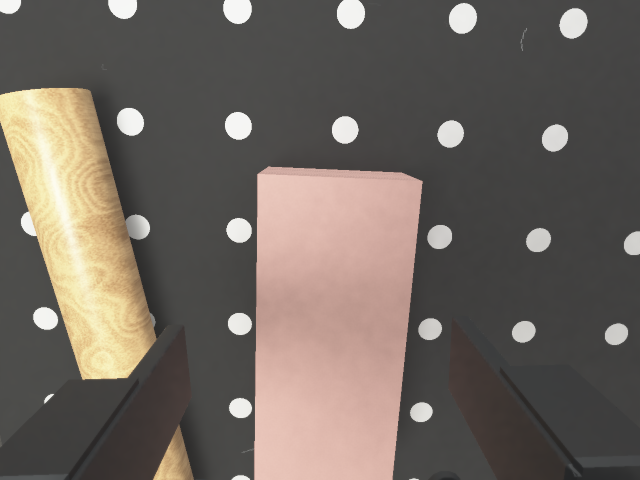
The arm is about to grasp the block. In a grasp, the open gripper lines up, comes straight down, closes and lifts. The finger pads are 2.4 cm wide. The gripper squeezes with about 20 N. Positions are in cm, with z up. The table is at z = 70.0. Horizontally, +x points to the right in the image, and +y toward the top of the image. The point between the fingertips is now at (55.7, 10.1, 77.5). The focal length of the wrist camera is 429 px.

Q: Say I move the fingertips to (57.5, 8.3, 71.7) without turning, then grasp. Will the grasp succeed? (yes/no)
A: no

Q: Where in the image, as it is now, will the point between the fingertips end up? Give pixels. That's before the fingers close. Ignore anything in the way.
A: (360, 325)

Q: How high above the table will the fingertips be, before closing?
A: 1.7 cm
